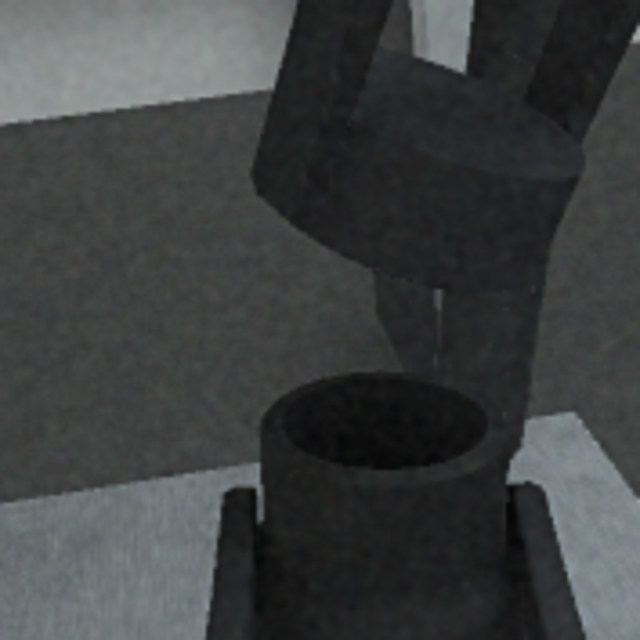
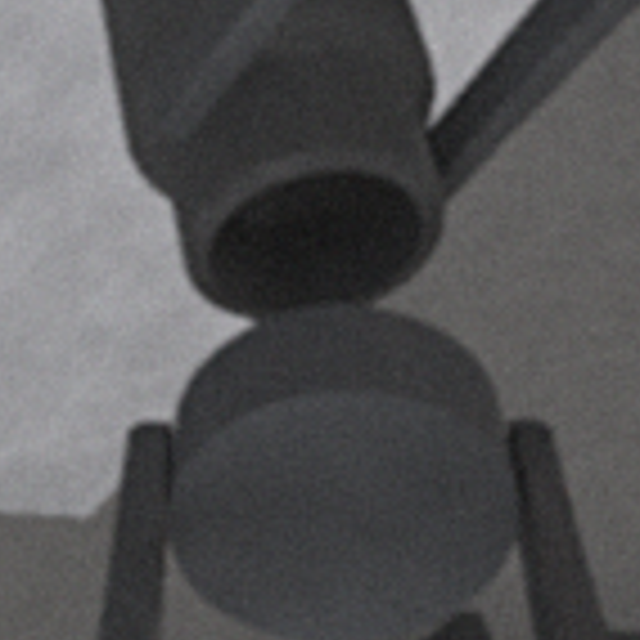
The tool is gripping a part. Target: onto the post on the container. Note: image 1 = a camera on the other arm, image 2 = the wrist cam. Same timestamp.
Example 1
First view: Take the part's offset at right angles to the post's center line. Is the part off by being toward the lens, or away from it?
Away from the lens, 2.8 mm.

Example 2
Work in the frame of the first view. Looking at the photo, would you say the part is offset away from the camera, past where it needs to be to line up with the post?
Yes

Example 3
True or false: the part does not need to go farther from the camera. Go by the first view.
True

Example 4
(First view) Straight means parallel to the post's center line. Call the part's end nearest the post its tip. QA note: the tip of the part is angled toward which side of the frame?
Left

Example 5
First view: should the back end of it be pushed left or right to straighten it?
left

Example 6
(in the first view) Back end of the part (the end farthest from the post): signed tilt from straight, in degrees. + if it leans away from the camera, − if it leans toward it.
-5°

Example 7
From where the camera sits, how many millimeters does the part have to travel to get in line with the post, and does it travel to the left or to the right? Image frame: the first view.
1.4 mm, to the left
